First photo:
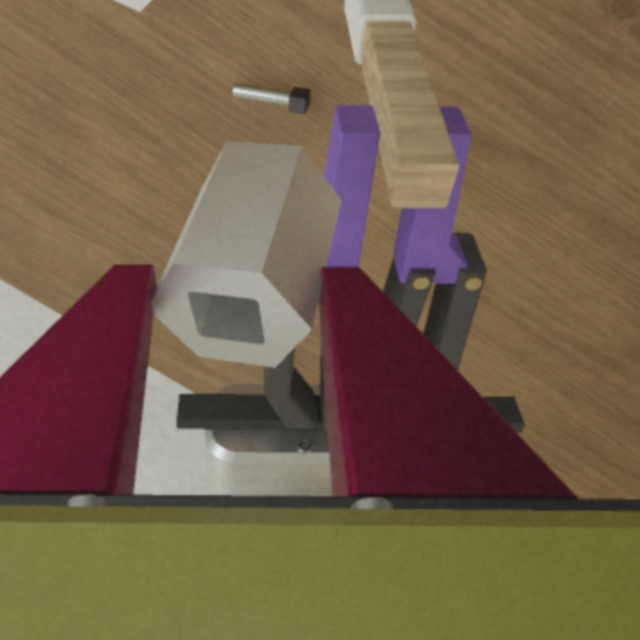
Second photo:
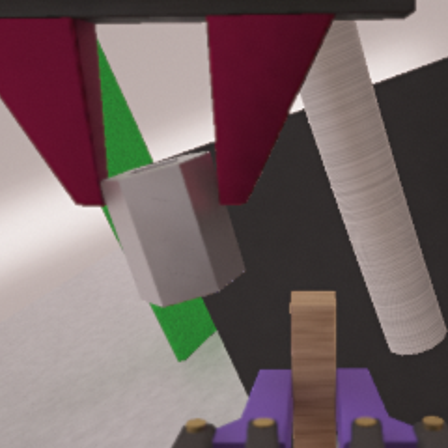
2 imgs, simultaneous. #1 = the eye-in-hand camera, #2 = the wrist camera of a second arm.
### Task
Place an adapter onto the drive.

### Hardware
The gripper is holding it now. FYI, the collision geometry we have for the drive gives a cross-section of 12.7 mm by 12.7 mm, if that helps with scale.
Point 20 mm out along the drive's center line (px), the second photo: x=312, y=229
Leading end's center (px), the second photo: x=193, y=286
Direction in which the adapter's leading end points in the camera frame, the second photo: [0.25, 0.91, 0.32]
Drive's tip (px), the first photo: x=424, y=186
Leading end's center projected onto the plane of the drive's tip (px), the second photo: x=194, y=298
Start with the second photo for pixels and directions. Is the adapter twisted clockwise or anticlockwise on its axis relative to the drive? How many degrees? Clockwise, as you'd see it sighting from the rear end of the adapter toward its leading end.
Anticlockwise, 7°
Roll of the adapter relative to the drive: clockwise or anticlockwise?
Anticlockwise
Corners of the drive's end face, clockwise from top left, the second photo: x=291, y=291, x=334, y=290, x=336, y=304, x=290, y=305
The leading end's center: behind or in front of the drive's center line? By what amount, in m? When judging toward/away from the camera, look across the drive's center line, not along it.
Behind, 0.004 m
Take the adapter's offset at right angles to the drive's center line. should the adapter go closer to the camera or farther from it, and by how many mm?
closer to the camera, 4 mm
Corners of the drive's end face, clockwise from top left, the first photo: x=400, y=163, x=460, y=164, x=446, y=207, x=390, y=207
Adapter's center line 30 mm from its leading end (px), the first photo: x=233, y=298
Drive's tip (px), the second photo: x=313, y=297
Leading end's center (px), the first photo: x=269, y=193
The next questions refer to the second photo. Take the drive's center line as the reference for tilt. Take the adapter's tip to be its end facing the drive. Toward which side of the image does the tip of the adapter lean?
Right
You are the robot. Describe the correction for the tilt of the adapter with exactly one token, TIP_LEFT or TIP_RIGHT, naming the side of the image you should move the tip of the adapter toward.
TIP_LEFT
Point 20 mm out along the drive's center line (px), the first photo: x=441, y=252
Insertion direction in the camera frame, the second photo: [0.01, 0.95, 0.32]
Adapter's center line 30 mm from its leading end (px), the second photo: x=159, y=184
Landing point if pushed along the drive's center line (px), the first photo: x=269, y=182
